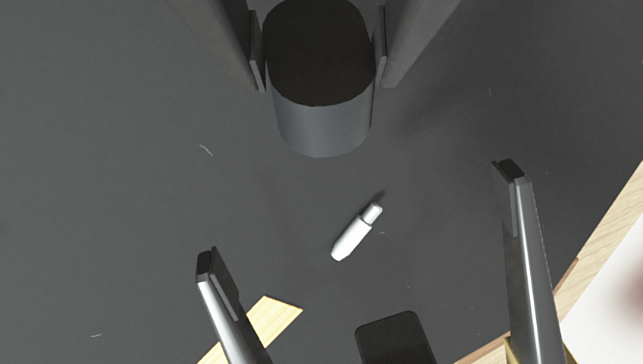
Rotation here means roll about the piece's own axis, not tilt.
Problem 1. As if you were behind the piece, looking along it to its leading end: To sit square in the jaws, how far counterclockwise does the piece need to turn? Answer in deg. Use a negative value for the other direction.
-8
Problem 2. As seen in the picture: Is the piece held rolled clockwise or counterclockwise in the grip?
Counterclockwise
